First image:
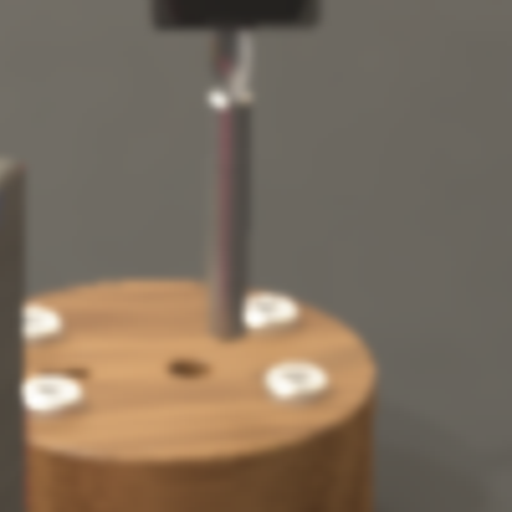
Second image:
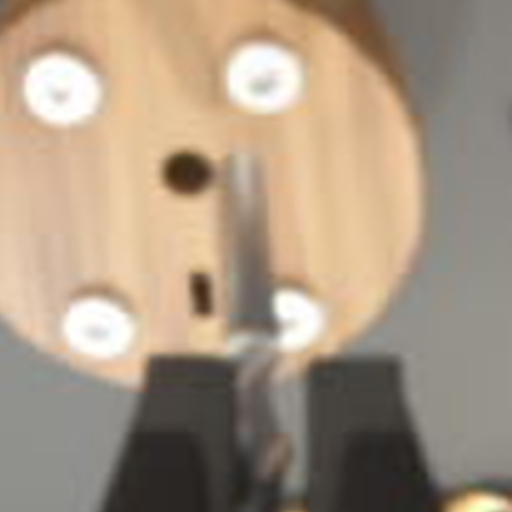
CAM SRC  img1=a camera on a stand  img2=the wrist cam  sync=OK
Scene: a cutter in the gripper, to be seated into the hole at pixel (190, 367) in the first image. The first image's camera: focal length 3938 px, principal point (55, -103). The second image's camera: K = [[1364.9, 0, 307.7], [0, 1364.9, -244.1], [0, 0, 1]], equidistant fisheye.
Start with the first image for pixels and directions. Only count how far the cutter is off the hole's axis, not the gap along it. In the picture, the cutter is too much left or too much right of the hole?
Too much right

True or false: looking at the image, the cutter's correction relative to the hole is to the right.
False

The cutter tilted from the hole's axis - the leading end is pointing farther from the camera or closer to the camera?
farther

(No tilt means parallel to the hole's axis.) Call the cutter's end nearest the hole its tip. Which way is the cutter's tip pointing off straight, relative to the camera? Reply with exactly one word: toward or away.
away

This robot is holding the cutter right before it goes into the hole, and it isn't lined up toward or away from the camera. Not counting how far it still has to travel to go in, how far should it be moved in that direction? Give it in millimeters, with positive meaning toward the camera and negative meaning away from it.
-5.0 mm
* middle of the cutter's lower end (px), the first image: (227, 335)
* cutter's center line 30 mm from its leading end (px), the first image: (230, 94)
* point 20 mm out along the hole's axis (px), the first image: (191, 207)
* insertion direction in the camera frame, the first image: [0.01, 0.95, 0.30]
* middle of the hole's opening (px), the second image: (187, 174)
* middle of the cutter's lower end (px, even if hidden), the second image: (238, 171)
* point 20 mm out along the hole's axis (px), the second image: (173, 282)
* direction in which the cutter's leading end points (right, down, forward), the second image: [-0.08, -0.20, 0.98]
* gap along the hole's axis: 6.4 mm
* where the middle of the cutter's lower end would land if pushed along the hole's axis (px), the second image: (240, 140)
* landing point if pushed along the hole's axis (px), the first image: (227, 386)
